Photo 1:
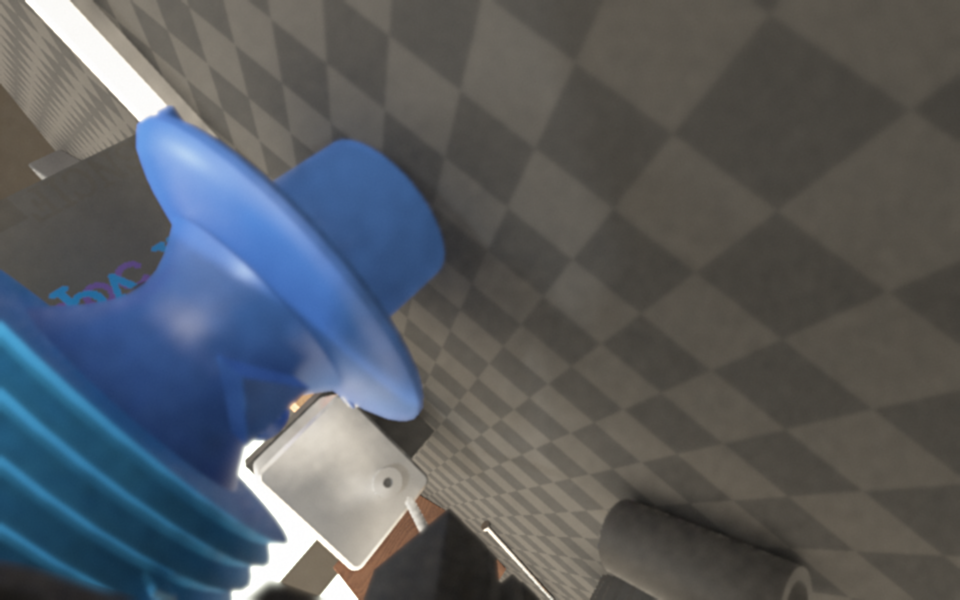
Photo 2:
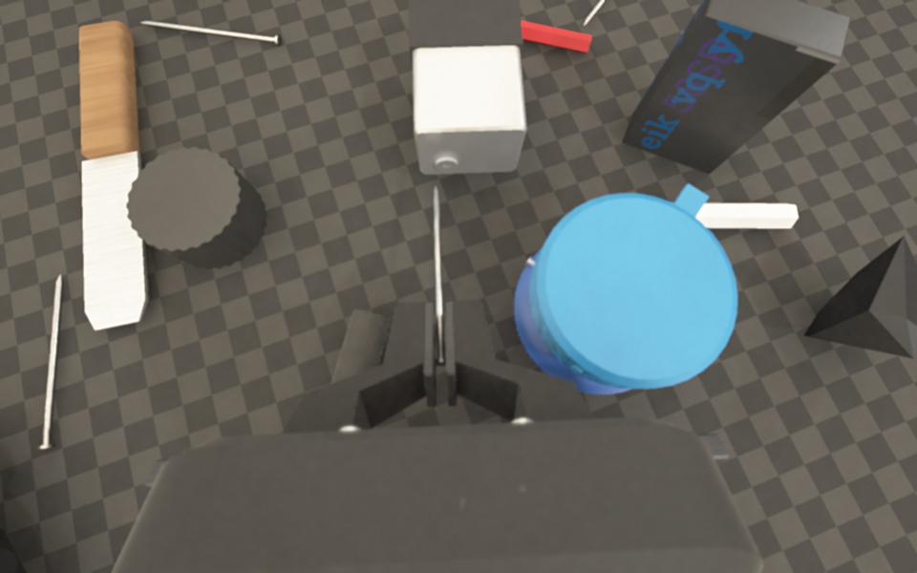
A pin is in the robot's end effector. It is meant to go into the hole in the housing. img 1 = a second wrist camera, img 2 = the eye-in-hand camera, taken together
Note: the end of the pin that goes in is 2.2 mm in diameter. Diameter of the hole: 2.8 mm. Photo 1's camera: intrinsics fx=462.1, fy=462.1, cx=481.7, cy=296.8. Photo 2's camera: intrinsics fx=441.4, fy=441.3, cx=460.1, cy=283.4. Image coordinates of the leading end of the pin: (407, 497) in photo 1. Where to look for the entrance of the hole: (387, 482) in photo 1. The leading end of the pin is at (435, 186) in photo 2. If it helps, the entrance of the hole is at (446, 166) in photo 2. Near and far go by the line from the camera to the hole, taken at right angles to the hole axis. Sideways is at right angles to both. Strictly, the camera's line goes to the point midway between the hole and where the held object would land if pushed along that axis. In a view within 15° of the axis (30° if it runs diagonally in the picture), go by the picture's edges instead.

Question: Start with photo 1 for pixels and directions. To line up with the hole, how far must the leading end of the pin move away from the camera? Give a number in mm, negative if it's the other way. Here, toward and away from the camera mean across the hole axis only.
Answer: -4.2

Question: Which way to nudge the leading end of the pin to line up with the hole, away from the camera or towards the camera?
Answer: towards

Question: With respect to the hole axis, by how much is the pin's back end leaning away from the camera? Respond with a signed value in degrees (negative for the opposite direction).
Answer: -4

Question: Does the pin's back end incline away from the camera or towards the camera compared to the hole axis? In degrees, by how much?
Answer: towards, 4 degrees

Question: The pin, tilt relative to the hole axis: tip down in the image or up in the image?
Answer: up

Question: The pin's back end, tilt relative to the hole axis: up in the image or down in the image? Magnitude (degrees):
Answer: down, 11 degrees

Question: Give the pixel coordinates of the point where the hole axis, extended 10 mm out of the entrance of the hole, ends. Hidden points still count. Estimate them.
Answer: (398, 487)

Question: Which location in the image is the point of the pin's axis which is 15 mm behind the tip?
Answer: (418, 518)

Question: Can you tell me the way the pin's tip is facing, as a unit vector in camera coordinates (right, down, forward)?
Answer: [-0.32, 0.09, 0.94]

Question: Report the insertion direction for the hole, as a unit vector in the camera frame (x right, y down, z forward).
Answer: [-0.45, 0.22, 0.86]

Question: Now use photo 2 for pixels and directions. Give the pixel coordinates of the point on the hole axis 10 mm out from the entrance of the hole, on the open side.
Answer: (447, 191)

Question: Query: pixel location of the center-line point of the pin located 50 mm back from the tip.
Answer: (439, 313)

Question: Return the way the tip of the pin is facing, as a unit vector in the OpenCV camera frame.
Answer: [-0.05, -0.90, 0.43]

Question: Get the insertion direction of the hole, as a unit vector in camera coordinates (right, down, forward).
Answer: [-0.04, -0.97, 0.24]

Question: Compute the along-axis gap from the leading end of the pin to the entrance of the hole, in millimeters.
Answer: 8.0 mm

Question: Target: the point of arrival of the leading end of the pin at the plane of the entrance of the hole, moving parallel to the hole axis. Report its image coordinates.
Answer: (434, 166)

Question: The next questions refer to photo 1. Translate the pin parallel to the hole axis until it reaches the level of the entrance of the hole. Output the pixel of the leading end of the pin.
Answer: (398, 493)

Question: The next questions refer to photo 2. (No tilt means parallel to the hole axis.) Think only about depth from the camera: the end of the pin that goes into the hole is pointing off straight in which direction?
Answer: Away from the camera
